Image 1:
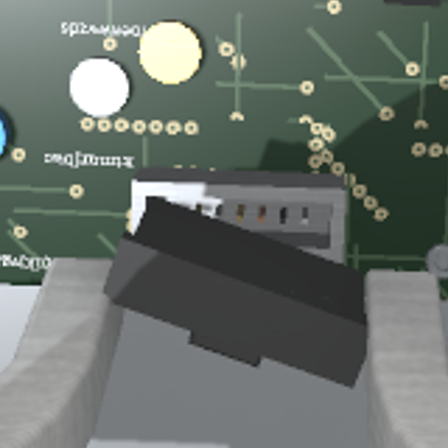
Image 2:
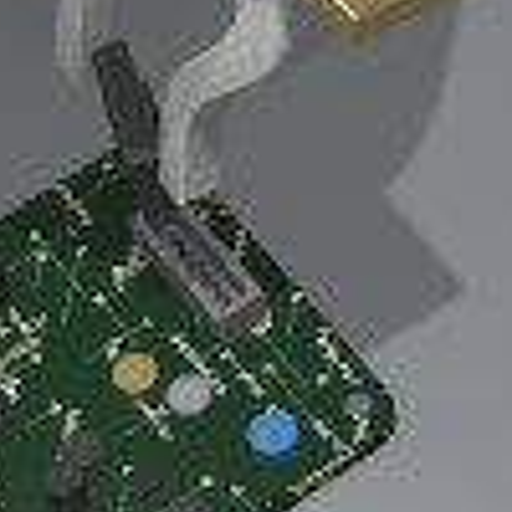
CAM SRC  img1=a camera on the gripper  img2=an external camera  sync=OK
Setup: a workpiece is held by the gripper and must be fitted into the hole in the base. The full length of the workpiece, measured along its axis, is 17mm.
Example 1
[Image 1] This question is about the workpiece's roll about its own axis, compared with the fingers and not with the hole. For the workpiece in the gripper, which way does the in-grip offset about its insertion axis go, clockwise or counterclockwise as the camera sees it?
clockwise
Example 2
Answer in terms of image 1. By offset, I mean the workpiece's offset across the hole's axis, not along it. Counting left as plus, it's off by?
-2.6 mm
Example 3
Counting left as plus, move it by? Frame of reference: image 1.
2.6 mm
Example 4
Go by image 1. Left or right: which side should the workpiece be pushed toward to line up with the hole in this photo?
left
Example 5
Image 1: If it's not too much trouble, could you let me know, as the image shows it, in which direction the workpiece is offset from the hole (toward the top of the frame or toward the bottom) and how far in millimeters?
Toward the top of the frame, 4.2 mm
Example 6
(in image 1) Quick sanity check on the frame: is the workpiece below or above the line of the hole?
Above
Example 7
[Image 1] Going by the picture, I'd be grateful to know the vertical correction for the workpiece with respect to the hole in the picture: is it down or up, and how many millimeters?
Down, 4.2 mm
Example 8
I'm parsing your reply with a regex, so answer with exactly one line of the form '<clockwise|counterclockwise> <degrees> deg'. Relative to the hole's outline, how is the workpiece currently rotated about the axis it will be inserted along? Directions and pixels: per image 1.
clockwise 19 deg
